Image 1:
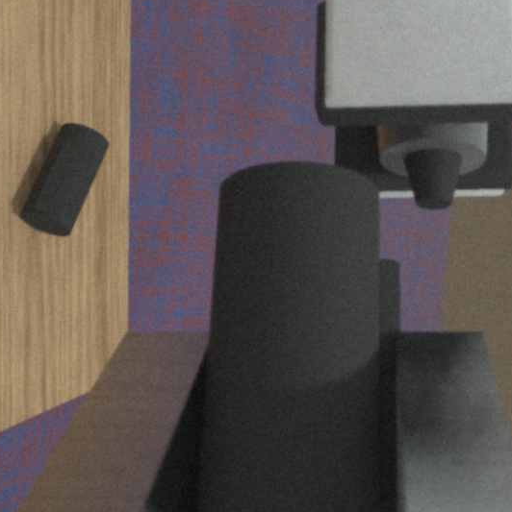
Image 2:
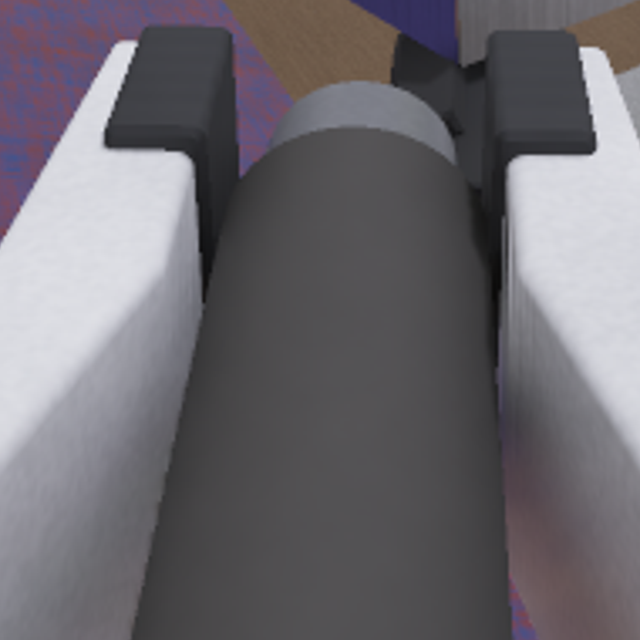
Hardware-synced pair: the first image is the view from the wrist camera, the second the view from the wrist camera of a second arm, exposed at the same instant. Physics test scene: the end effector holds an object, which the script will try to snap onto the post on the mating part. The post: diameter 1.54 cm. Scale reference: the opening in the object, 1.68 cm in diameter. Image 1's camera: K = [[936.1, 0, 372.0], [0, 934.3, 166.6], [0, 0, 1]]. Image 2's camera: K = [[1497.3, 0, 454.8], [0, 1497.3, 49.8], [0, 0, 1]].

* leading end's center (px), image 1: [299, 192]
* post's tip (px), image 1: [434, 204]
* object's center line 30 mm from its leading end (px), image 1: [290, 451]
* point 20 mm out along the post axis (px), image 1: [438, 360]
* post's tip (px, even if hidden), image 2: [365, 121]
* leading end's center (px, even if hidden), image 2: [481, 281]
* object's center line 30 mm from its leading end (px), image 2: [482, 104]
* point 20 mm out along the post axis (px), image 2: [373, 8]
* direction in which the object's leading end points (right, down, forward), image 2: [-0.02, 0.46, -0.89]
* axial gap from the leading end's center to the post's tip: 1 mm
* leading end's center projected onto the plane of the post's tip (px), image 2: [482, 292]
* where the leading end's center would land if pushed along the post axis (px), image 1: [300, 180]
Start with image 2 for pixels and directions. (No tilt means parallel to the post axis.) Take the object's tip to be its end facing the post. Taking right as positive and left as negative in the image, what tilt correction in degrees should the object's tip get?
2°
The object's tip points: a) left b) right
a
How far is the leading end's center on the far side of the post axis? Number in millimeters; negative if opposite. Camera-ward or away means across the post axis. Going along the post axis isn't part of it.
16
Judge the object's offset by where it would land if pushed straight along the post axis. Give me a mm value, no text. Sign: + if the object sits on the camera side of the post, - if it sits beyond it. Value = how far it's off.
-16
